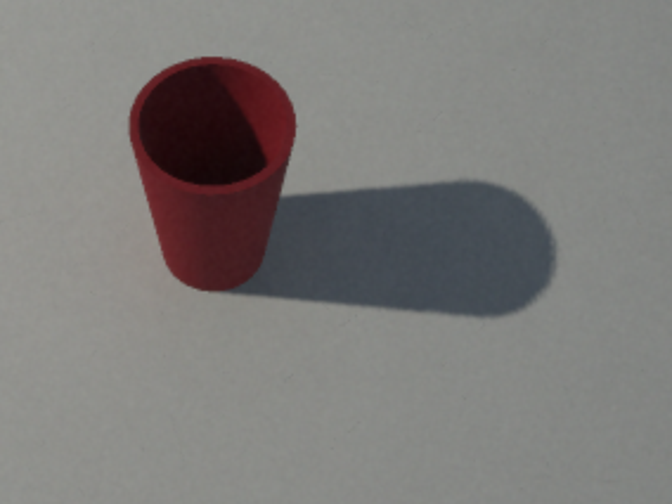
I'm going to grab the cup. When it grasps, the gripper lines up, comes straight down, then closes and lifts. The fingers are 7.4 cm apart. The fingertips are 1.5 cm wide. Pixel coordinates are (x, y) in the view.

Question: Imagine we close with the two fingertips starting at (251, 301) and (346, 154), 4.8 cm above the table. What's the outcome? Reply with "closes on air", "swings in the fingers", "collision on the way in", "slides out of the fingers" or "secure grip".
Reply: slides out of the fingers
